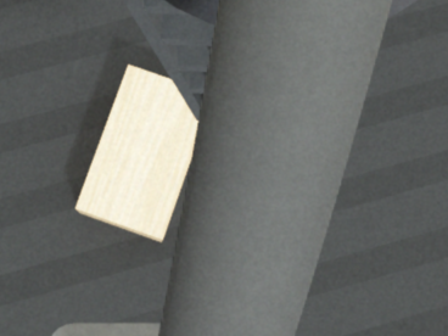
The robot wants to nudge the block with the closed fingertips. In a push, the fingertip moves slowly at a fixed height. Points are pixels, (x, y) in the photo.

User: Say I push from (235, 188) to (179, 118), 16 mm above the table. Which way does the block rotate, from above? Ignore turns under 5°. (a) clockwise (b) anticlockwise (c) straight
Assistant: b
